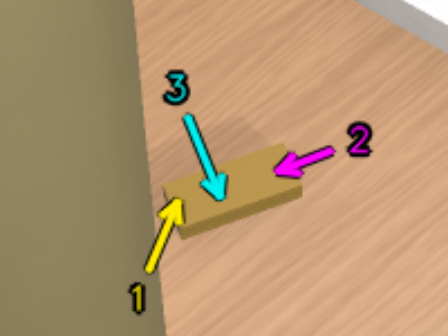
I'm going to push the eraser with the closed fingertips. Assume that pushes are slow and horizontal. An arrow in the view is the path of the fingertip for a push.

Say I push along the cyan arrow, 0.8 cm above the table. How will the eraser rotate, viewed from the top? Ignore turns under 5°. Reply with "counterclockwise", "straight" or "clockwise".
counterclockwise

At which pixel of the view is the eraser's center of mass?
(232, 190)

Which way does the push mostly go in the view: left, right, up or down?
down
